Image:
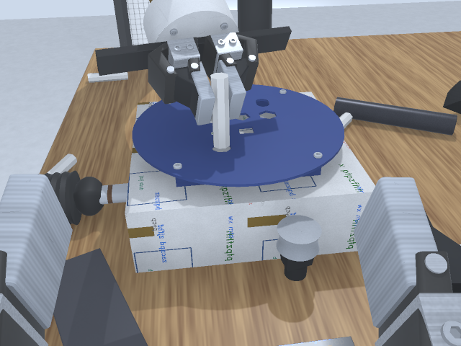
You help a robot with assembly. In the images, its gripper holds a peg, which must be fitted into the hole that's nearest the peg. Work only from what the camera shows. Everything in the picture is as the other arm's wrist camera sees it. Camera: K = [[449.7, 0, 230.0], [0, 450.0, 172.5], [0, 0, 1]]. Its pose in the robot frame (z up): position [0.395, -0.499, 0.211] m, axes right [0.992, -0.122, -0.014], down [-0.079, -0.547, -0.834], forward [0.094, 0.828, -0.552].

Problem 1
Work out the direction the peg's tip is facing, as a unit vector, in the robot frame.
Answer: [0.00, 0.00, -1.00]
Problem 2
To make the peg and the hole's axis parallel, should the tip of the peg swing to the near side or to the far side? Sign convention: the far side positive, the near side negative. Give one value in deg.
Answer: 0
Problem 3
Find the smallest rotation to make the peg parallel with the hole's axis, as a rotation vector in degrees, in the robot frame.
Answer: [0, 0, 0]
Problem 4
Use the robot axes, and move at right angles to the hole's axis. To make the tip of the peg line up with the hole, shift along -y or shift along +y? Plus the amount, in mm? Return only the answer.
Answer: 0 mm
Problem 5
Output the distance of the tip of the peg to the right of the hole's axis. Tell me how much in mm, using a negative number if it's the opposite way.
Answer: 0
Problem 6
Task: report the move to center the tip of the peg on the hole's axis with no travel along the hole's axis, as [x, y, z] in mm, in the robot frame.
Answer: [0.0, 0.5, 0.0]
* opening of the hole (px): [221, 147]
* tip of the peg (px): [221, 144]
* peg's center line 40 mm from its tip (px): [219, 87]
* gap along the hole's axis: 2 mm
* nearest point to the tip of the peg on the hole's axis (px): [221, 144]
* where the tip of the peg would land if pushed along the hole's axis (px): [221, 147]
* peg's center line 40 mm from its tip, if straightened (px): [219, 87]
